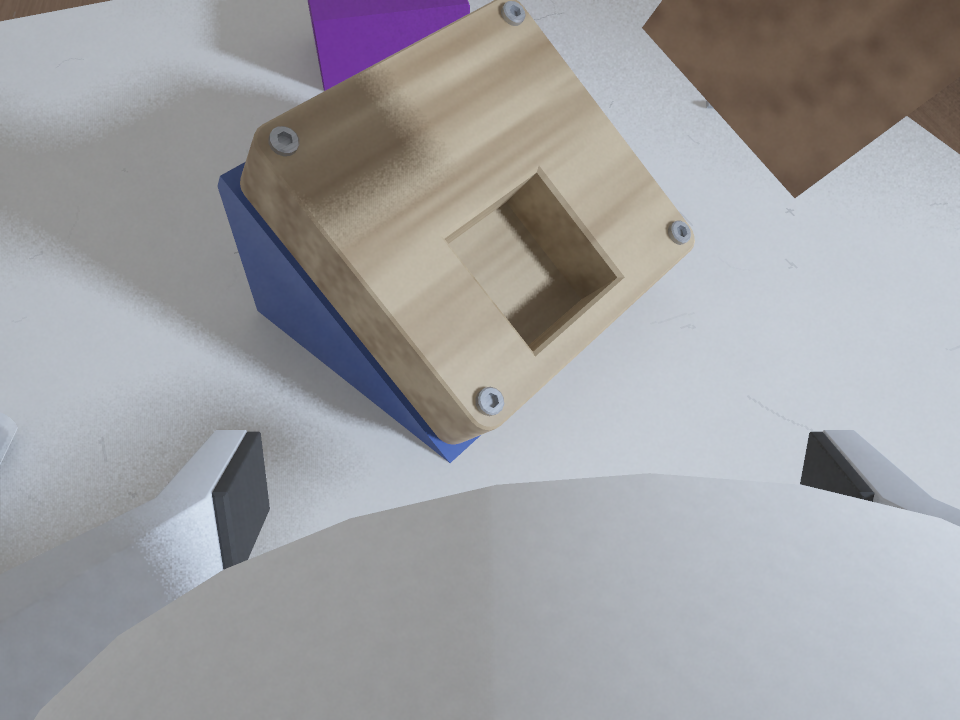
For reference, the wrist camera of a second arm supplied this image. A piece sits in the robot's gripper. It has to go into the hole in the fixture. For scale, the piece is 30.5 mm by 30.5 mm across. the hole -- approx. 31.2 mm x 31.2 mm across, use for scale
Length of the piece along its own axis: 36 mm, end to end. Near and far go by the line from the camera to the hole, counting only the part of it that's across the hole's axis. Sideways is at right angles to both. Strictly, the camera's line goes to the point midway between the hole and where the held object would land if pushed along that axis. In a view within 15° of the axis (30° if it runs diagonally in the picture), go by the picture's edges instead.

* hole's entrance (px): (536, 257)
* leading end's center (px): (775, 67)
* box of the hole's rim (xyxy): [445, 170, 619, 350]
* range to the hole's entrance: 18.0 cm
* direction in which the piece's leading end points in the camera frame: [-0.34, 0.33, 0.88]
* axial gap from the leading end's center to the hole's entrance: 74.4 mm
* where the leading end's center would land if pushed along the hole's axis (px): (532, 256)
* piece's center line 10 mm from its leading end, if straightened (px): (831, 23)

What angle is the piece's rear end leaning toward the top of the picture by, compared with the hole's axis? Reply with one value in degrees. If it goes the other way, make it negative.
+6

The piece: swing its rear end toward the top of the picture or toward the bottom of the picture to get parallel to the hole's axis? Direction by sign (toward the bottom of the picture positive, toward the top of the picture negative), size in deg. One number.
+6

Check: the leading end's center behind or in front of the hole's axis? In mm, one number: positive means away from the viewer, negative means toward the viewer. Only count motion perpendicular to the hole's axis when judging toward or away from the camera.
-0.9

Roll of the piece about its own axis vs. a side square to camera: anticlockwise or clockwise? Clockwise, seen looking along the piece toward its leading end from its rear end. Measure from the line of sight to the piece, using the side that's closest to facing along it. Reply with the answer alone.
clockwise
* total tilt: 6 deg
